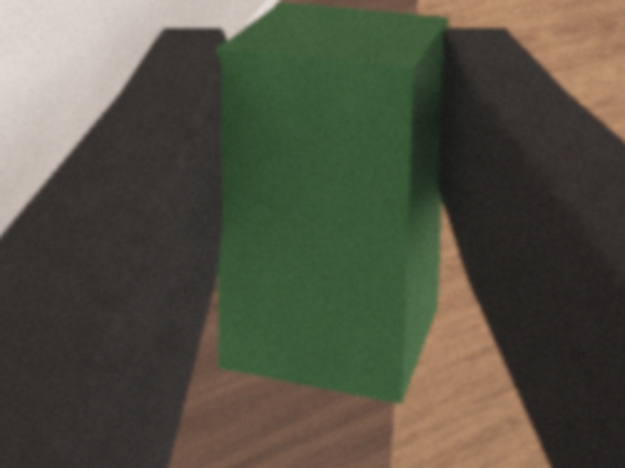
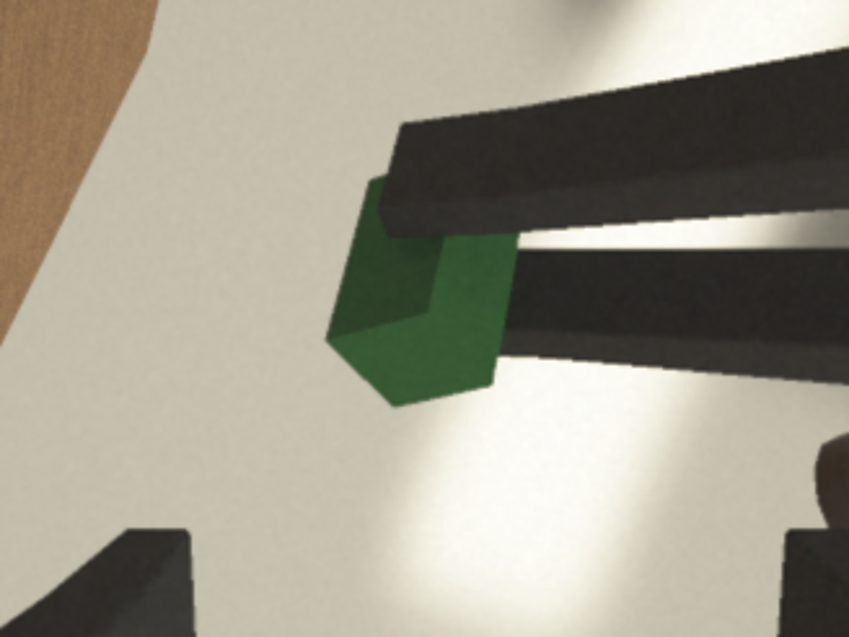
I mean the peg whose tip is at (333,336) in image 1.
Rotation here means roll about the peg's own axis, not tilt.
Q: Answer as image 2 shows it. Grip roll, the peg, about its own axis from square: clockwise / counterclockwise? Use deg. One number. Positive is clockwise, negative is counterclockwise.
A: -18
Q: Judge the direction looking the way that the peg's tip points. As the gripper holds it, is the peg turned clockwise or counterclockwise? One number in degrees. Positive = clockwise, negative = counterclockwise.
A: 18
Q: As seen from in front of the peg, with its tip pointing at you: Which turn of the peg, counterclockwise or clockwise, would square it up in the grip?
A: clockwise
